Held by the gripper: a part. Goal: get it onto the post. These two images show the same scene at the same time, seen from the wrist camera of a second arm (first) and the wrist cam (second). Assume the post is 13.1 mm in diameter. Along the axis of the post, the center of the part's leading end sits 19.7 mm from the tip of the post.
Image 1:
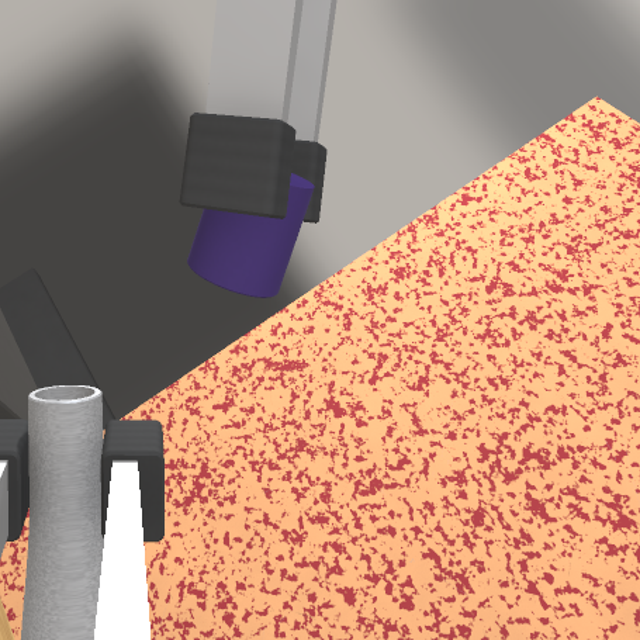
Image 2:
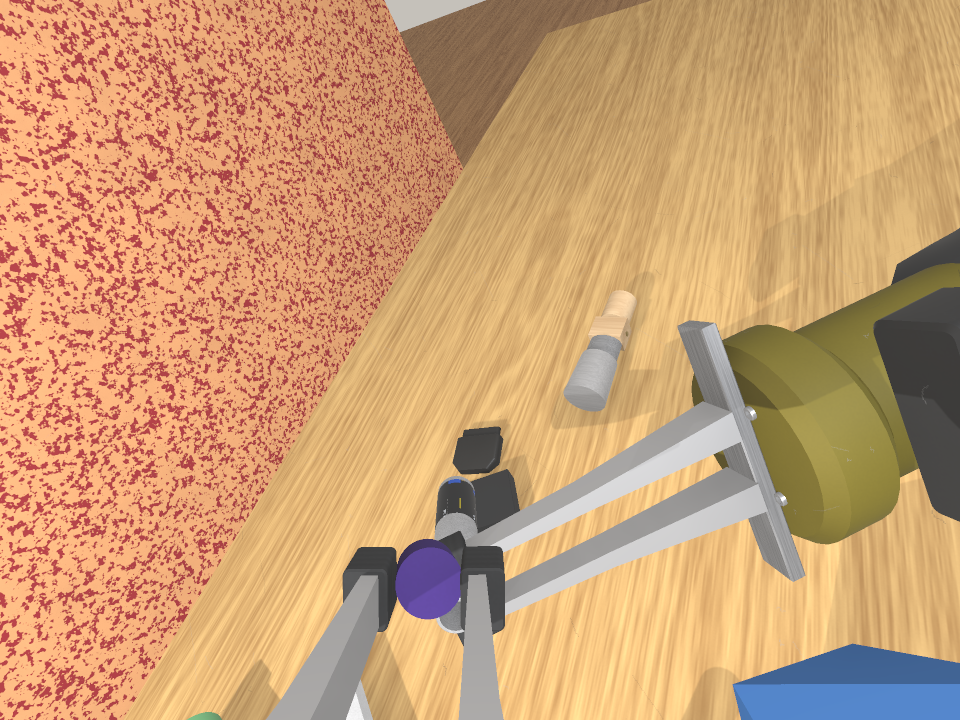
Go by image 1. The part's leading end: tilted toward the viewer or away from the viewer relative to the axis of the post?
Away

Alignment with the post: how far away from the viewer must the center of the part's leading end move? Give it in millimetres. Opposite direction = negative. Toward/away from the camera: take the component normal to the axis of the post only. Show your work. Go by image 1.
Image 1: leading end at x=232, y=276, post at x=65, y=393
Image 2: leading end at x=426, y=569, post at x=456, y=616
Let g be the gap along the axis, d the offset away from image 1's camera, and s the offset to the right in image 1
s ≈ 30.0 mm
In image 1 it looks 17.6 mm out along the axis: 0.98 g + 0.22 d - 0.02 s = 17.6
In image 2 it looks -8.3 mm across the axis (right is positive): -0.91 d - 0.41 s = -8.3
Solving: g = 19.6 mm, d = -4.4 mm
Answer: +4.4

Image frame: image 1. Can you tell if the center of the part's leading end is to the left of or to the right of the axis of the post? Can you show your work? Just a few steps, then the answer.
Leading end at x=232, y=276, post at x=65, y=393
Gap along the axis ≈ 19.7 mm
Pushed straight on, it lands at x=237, y=394
Its miss has a component of 172.3 px to the right
Scale that way ≈ 5.75 px/mm
Offset = 172.3 / 5.75 = 30.0 mm
Answer: Right

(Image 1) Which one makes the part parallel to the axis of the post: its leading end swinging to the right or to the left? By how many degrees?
Right, 19°
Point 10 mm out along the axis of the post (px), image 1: x=63, y=335
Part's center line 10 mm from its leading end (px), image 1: x=249, y=223
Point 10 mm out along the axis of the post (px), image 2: x=455, y=637
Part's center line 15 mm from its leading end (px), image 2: x=428, y=579
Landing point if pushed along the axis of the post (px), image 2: x=429, y=533
